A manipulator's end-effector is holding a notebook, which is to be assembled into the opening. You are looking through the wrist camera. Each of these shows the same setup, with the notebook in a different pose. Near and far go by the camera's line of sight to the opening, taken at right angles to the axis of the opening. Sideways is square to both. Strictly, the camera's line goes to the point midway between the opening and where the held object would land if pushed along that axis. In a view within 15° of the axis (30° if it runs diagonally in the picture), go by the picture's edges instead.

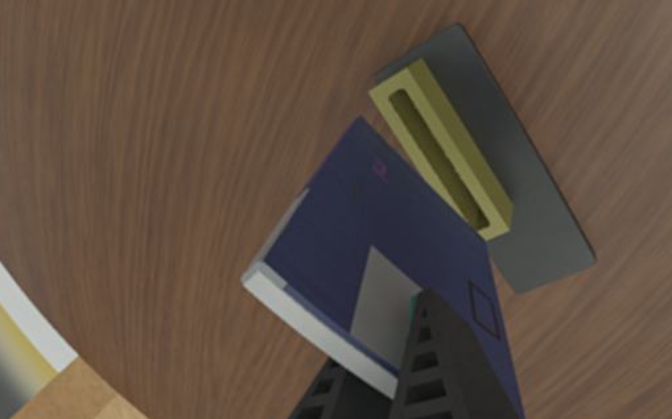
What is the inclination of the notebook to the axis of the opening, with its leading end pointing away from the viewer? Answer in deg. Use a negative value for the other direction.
11

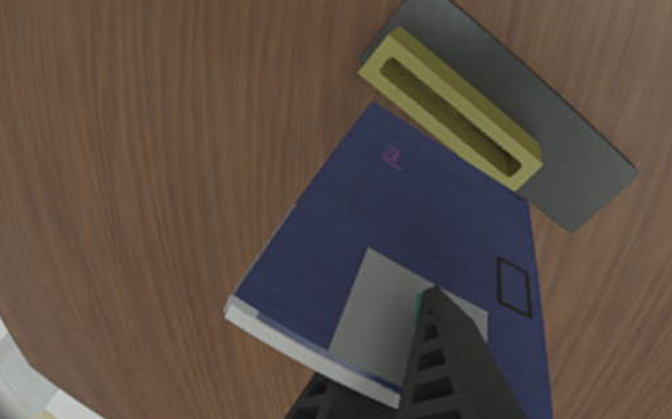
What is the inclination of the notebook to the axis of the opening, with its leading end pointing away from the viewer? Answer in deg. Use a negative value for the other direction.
0

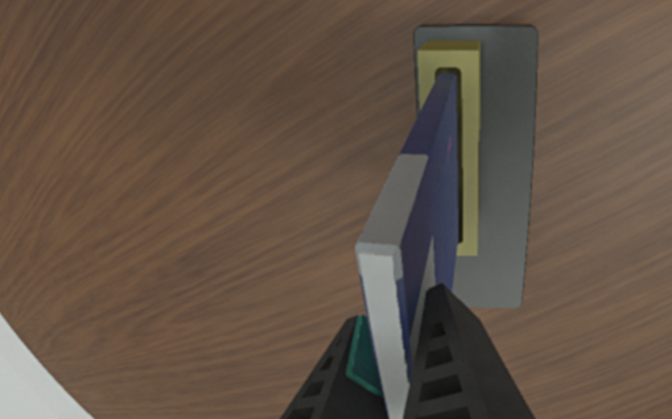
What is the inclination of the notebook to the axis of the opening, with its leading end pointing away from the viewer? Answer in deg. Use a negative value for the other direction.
0

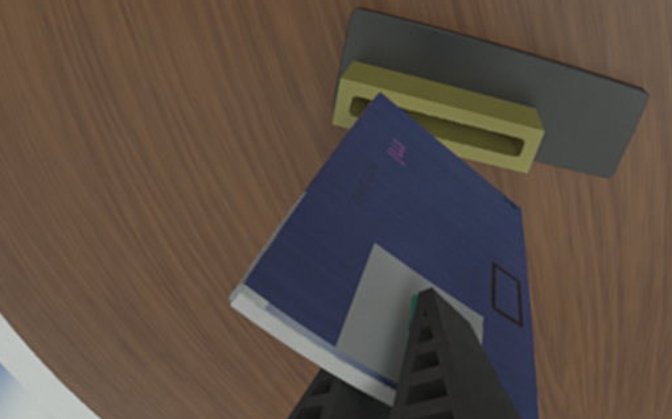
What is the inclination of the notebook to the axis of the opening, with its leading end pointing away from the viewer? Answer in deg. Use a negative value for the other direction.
3

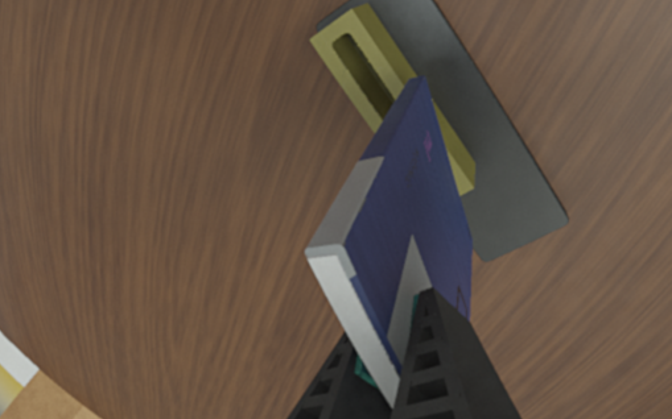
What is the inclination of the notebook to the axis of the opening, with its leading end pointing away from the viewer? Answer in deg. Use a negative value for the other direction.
2

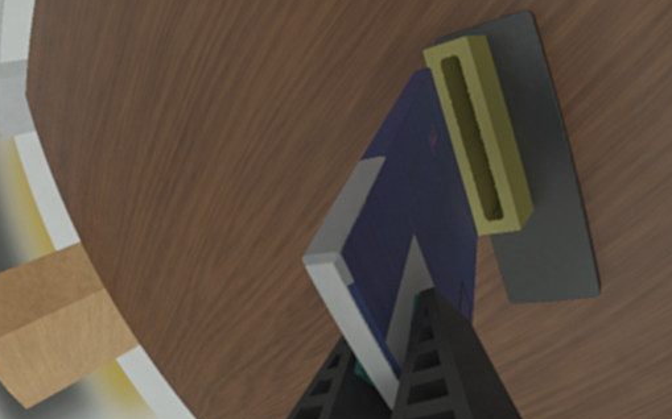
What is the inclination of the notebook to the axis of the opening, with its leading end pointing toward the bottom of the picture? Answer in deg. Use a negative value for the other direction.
-9

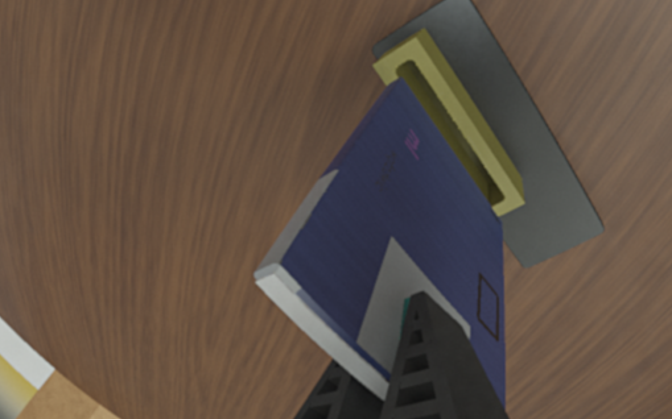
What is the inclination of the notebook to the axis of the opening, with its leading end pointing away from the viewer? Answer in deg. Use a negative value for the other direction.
0
